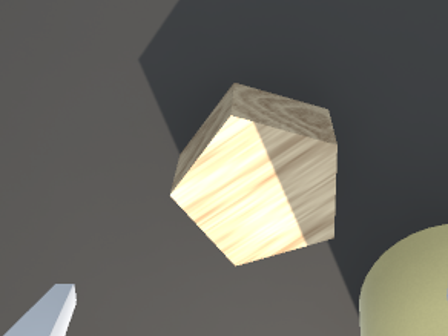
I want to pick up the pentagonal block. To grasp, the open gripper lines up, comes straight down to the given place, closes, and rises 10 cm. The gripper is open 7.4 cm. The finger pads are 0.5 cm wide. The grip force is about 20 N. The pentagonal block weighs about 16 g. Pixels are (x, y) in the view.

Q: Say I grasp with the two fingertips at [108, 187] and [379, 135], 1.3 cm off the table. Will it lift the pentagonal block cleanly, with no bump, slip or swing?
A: Yes
